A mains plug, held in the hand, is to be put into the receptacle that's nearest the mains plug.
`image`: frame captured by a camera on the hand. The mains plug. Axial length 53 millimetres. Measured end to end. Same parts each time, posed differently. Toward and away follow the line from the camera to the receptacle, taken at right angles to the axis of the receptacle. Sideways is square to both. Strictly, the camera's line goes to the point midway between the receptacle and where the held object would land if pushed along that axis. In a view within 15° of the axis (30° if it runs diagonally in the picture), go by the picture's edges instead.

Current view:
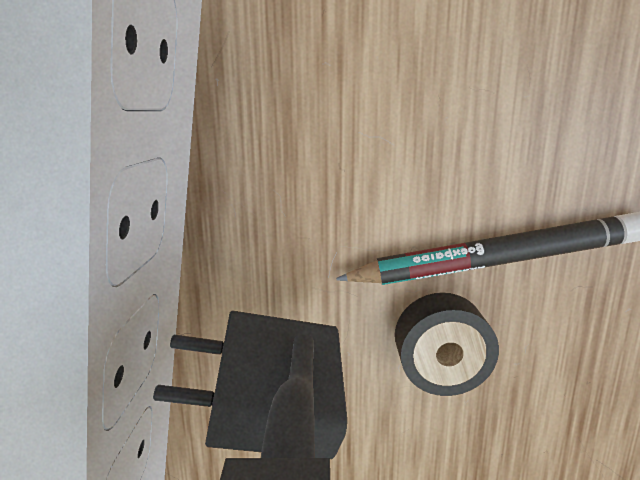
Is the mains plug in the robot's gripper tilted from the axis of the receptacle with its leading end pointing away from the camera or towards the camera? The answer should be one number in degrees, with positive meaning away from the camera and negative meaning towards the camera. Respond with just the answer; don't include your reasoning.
-8
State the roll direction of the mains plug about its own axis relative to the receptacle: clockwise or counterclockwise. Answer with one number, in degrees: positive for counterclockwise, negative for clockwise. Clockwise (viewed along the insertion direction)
+17
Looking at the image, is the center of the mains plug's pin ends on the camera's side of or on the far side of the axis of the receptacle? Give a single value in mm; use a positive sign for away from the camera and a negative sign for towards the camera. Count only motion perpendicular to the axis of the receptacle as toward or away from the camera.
+5.1
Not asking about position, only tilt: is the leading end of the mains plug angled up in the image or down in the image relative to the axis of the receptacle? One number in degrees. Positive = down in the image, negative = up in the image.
+1
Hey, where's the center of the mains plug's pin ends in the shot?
(163, 365)
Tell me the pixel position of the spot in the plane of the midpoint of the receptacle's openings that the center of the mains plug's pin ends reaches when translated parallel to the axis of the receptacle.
(138, 361)
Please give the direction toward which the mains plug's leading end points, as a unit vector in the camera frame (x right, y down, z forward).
[-0.97, -0.18, -0.17]

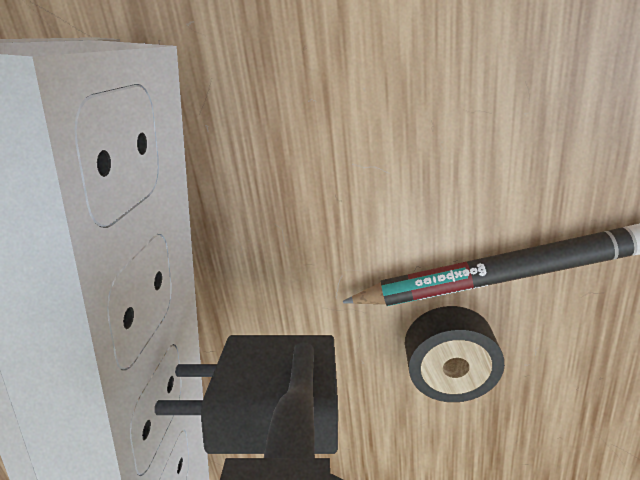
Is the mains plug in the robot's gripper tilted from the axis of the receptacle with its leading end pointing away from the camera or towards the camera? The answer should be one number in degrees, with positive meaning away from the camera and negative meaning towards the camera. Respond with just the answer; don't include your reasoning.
0
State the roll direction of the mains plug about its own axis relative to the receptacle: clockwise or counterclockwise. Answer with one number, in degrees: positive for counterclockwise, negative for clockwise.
-9
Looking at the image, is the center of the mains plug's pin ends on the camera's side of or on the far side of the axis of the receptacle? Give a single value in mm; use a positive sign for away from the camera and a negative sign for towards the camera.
-5.8
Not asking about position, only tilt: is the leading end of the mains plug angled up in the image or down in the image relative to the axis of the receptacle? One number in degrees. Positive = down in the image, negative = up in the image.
+5
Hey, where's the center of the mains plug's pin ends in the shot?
(167, 387)
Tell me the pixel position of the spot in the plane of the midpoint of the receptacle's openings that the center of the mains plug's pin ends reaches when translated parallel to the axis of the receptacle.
(157, 386)
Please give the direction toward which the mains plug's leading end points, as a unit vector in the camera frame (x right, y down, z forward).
[-1.00, 0.00, 0.00]

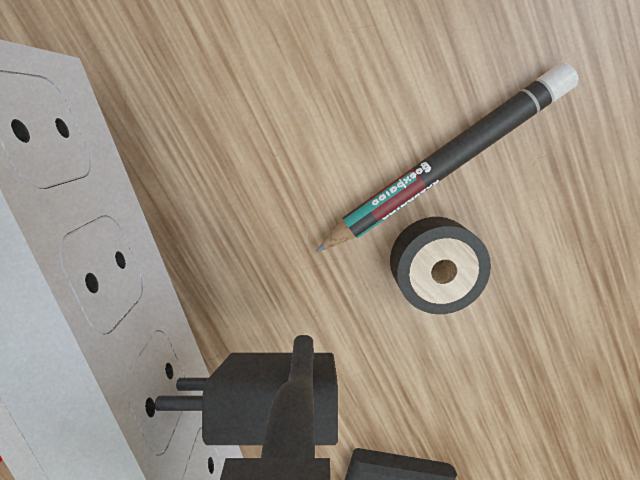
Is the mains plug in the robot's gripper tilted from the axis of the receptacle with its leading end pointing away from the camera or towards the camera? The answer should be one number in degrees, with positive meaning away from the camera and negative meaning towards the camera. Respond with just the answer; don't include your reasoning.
-6
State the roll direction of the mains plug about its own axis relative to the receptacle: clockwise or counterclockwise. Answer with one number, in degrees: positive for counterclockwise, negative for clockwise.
-19
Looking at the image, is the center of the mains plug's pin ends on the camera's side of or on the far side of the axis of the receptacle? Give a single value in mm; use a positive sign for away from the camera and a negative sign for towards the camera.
-0.3
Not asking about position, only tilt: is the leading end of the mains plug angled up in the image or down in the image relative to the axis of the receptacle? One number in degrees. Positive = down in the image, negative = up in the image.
-14
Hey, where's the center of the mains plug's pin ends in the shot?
(167, 393)
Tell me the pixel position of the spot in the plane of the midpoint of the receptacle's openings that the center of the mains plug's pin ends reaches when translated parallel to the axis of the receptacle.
(161, 394)
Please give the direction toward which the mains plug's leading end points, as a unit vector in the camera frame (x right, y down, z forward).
[-1.00, 0.00, 0.00]

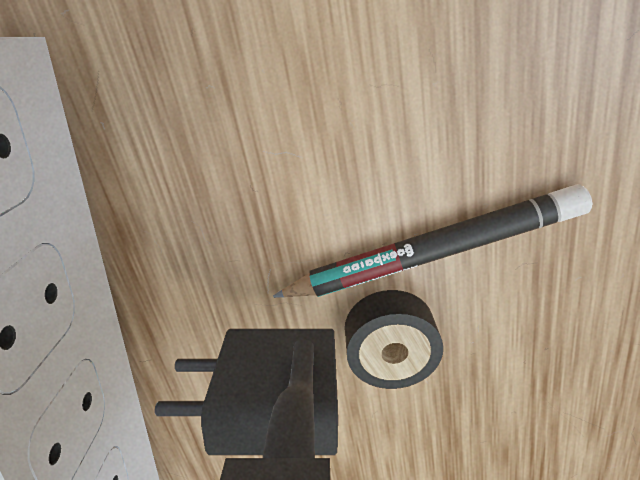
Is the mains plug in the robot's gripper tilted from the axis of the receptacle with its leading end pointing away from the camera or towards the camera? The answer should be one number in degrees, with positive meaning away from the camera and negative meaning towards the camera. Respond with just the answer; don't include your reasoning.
0
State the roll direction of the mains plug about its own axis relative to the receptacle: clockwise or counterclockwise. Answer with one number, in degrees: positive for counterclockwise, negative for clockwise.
-2
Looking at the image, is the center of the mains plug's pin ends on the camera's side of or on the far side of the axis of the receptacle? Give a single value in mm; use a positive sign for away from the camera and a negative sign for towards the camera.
+1.3
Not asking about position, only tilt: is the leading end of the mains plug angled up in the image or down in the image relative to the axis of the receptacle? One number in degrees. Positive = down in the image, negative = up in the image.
0
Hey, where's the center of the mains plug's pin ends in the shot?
(167, 385)
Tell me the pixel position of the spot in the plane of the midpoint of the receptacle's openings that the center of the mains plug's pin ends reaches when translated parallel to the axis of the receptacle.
(81, 385)
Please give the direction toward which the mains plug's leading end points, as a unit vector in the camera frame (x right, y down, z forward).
[-1.00, 0.00, 0.00]

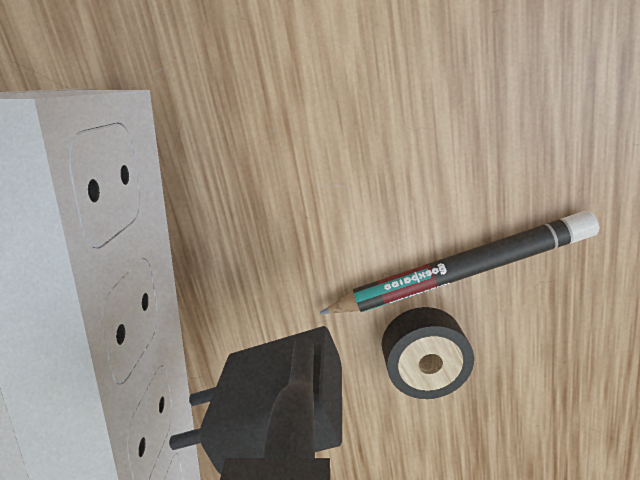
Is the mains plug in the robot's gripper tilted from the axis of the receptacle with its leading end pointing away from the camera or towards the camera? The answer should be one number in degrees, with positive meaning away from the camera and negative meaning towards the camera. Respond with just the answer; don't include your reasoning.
+16
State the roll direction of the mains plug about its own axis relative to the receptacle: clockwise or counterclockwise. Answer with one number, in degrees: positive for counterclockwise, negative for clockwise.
0
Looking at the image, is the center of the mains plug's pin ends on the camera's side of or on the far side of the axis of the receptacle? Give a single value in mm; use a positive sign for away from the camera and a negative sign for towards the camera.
-3.3
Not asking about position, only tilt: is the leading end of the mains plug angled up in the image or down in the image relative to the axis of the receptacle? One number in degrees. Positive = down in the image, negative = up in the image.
+12
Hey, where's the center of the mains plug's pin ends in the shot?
(182, 420)
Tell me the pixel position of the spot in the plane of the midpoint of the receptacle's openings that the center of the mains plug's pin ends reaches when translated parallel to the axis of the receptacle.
(149, 420)
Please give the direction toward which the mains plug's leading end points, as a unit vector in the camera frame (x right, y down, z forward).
[-0.94, 0.31, 0.16]

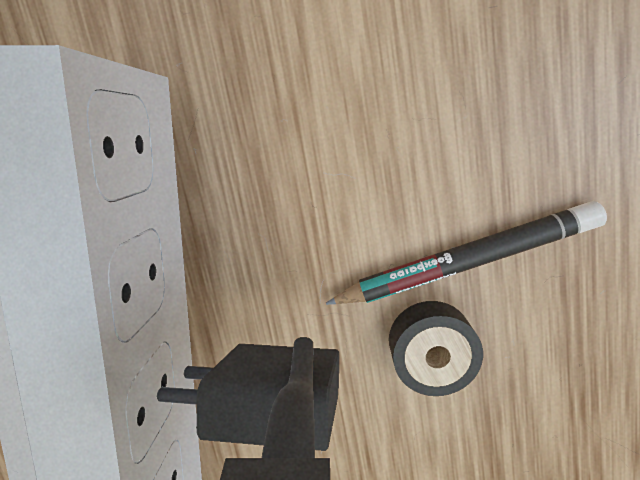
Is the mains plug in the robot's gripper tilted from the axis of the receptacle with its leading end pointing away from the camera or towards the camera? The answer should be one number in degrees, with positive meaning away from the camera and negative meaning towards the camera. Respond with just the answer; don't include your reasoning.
+4
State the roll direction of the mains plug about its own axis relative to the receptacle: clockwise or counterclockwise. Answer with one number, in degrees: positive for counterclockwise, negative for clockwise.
-11
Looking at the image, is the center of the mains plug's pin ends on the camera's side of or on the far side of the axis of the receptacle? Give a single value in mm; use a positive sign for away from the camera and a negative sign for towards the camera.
-5.3
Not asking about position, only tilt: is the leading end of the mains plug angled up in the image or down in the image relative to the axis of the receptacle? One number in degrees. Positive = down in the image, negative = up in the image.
-3
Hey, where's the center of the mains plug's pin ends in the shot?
(173, 382)
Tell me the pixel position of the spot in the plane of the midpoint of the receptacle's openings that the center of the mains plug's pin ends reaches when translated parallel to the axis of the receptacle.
(149, 381)
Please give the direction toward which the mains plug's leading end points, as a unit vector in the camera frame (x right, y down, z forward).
[-0.99, -0.03, 0.12]

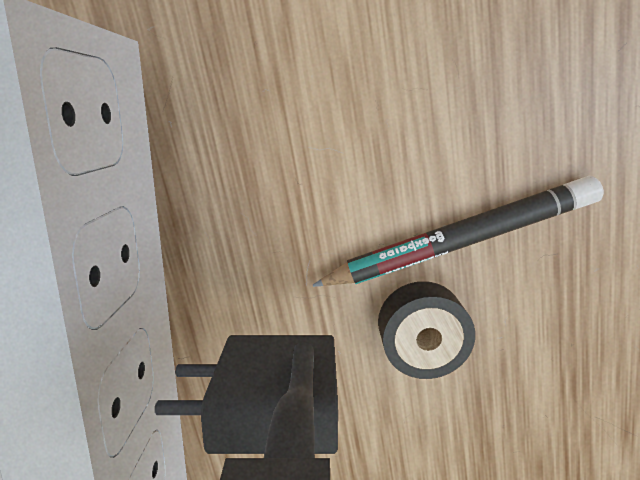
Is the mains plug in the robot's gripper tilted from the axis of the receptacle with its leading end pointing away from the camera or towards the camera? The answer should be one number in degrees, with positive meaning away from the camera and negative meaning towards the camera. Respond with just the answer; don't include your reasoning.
0
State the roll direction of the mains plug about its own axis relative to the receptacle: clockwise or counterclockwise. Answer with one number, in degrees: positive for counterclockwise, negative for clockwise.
0
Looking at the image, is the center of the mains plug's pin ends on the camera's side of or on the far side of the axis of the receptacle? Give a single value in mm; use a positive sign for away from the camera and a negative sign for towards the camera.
0.0
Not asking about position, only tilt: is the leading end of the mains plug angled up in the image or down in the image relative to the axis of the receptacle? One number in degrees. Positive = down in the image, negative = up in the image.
0
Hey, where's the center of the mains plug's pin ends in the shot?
(167, 387)
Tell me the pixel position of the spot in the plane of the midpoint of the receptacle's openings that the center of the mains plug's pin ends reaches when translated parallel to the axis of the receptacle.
(129, 387)
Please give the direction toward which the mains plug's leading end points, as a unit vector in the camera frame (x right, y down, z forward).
[-1.00, 0.00, 0.00]

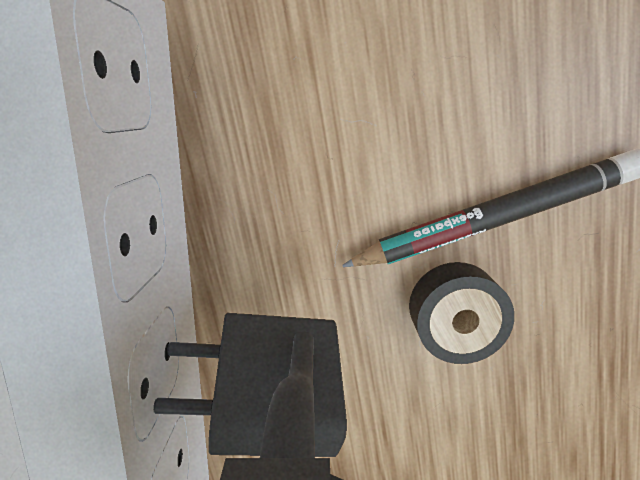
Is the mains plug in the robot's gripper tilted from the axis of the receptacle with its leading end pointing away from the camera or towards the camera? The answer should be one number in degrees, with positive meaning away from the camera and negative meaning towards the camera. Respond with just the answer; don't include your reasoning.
-10
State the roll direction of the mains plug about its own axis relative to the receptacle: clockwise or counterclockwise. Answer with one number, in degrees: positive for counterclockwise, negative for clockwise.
+24
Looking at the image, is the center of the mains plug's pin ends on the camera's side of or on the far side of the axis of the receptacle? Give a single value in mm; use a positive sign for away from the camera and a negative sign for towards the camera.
+1.4
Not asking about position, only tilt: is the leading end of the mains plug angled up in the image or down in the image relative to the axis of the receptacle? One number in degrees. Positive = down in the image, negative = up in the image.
-3
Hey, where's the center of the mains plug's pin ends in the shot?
(161, 375)
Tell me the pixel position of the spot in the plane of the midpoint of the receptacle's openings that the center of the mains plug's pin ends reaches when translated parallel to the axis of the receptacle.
(158, 375)
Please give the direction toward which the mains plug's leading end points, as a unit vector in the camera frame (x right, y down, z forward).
[-0.98, -0.10, -0.16]
